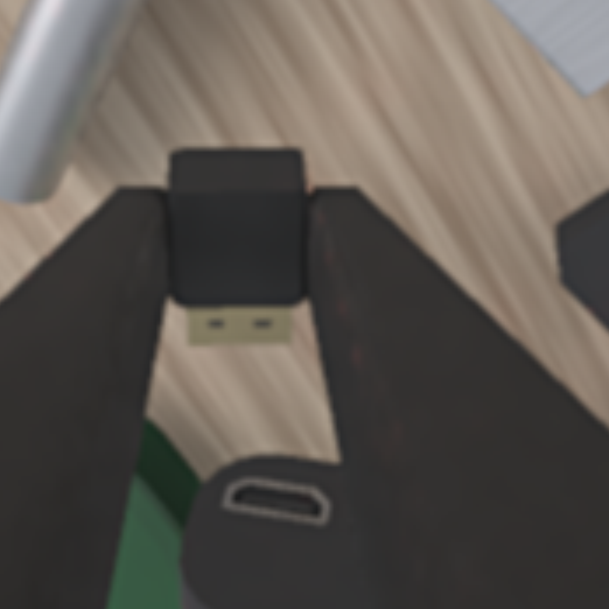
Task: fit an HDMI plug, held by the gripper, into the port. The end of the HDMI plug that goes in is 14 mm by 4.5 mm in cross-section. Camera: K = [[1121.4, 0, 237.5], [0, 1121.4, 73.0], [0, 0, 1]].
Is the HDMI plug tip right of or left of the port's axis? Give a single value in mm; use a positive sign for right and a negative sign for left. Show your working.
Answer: Leading end at (239, 334), port at (277, 499)
Gap along the axis ≈ 34.9 mm
Pushed straight in, it lands at (242, 517)
Its miss has a component of 35.4 px left
Scale that way ≈ 6.58 px/mm
Offset = 35.4 / 6.58 = 5.4 mm
So: -5.4
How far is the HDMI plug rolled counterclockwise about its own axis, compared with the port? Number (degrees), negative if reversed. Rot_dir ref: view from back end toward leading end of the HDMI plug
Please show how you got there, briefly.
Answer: Across its leading end, its midline runs from (188, 335) to (290, 334)
Matched to the port, that would run from (190, 327) to (290, 342)
So it's rolled about 12° counterclockwise
So: 12
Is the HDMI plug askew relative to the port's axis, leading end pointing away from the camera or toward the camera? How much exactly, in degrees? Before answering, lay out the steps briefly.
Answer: Leading end at (239, 334)
20 mm back along its center line: (237, 220)
If it were straight, that would be at (238, 211)
The difference has a component of 8.0 px toward the camera
At about 4.36 px/mm, that's 8.0 / 4.36 = 1.8 mm
Its back end leans asin(1.8 / 20) = 5° that way, so its leading end points away from the camera
So: 5° away
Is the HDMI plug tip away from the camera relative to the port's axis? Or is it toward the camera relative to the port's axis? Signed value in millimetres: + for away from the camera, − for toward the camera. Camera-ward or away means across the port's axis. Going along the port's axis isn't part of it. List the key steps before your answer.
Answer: Leading end at (239, 334), port at (277, 499)
Gap along the axis ≈ 34.9 mm
Pushed straight in, it lands at (242, 517)
Its miss has a component of 18.5 px toward the camera
Scale that way ≈ 5.21 px/mm
Offset = 18.5 / 5.21 = 3.6 mm
So: -3.6
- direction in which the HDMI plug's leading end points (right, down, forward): [0.01, 0.85, 0.53]
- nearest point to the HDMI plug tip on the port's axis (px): (278, 318)
